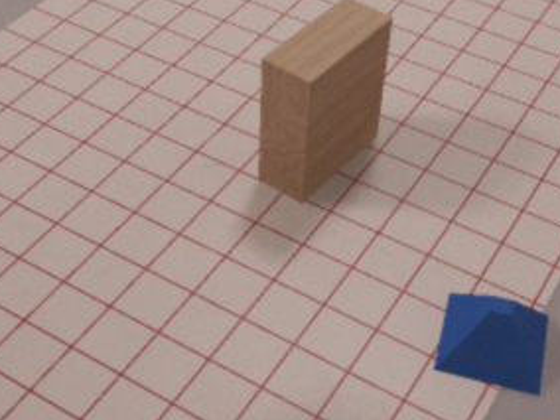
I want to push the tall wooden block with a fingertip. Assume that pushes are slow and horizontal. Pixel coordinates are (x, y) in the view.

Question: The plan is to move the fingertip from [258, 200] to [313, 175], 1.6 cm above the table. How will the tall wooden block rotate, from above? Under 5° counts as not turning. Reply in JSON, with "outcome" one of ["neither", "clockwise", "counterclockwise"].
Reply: {"outcome": "counterclockwise"}
